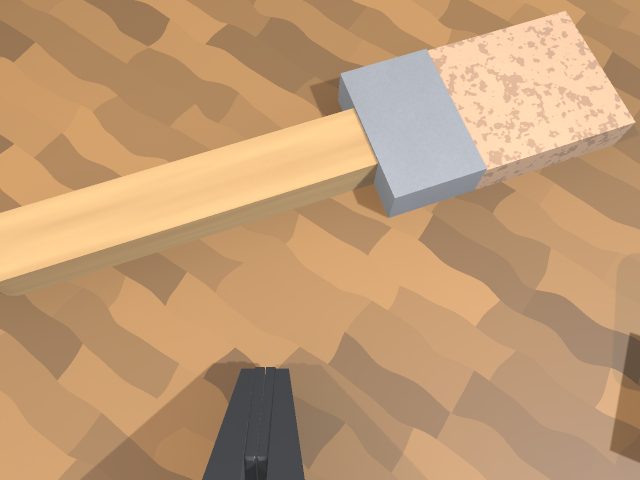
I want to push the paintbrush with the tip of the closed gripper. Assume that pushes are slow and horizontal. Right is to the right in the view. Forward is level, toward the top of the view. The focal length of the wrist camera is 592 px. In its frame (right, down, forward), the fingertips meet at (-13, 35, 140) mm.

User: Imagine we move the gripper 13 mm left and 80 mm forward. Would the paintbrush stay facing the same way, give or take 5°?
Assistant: No

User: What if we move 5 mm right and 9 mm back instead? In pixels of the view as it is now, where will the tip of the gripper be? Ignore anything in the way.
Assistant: (287, 428)
